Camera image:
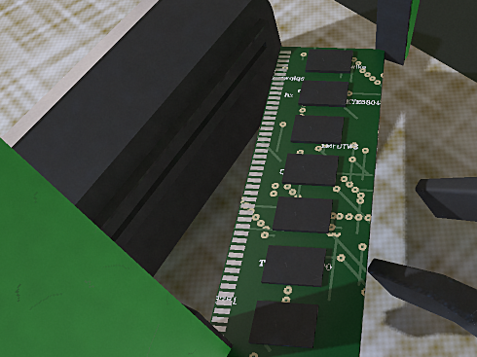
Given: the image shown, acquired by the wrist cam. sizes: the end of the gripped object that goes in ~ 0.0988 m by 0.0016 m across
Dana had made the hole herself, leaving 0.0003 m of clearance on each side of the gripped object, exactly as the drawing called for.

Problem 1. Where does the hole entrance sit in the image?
[176, 158]

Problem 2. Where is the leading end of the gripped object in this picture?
[249, 171]

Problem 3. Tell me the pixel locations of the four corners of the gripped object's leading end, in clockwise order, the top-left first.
[278, 51], [279, 55], [206, 345], [204, 343]

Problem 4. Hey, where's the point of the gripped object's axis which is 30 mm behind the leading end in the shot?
[358, 176]

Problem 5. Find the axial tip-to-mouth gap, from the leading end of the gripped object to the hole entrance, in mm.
22 mm

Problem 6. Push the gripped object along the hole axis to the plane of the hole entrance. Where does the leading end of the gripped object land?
[184, 146]

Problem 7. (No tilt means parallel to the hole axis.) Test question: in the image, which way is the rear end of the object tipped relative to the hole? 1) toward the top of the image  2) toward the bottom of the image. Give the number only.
1

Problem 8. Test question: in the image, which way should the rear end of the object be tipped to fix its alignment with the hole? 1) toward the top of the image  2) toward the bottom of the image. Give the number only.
2

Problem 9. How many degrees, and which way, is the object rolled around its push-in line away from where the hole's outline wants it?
1.7° clockwise.

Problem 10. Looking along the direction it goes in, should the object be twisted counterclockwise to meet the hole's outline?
Yes.

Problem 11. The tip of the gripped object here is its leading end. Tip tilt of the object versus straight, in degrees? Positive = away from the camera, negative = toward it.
-8.9°

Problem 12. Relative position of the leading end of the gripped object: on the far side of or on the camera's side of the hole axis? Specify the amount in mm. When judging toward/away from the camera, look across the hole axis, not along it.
Far side, 1 mm

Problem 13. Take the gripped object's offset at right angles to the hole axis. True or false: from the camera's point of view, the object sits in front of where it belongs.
False
